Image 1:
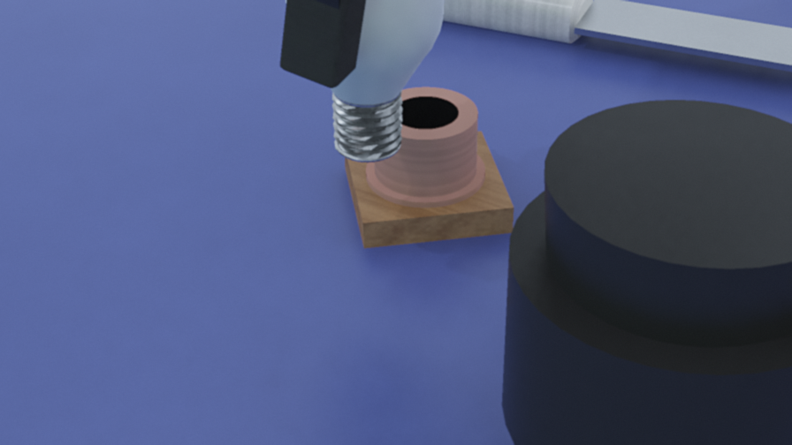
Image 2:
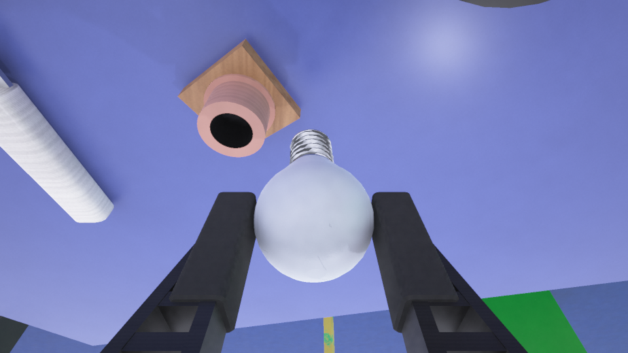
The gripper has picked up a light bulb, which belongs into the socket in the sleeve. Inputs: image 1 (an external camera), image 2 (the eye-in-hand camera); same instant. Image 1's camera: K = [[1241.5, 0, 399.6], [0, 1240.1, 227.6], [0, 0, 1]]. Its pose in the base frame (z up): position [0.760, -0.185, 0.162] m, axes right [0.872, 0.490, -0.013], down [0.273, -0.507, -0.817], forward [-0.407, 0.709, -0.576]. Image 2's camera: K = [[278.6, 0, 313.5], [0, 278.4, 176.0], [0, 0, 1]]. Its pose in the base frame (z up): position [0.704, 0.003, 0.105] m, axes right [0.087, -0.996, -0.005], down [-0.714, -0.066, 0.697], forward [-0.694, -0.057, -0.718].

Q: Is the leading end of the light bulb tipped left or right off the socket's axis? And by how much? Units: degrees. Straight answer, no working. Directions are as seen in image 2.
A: 2 degrees left
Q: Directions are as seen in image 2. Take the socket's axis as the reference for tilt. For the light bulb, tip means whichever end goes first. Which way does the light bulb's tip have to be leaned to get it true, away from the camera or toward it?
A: Toward
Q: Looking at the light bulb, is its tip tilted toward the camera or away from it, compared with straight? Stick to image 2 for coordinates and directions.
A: away
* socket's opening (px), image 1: (425, 112)
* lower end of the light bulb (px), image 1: (368, 144)
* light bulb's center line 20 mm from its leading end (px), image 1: (366, 59)
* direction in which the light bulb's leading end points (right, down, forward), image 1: [0.00, 0.79, 0.61]
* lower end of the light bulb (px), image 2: (310, 145)
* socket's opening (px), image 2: (231, 131)
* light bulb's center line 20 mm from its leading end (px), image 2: (312, 187)
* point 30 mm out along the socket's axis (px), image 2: (207, 194)
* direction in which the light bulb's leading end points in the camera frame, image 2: [-0.03, -0.68, 0.74]
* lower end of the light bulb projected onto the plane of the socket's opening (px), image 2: (311, 133)
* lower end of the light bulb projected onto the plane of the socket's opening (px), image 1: (369, 174)
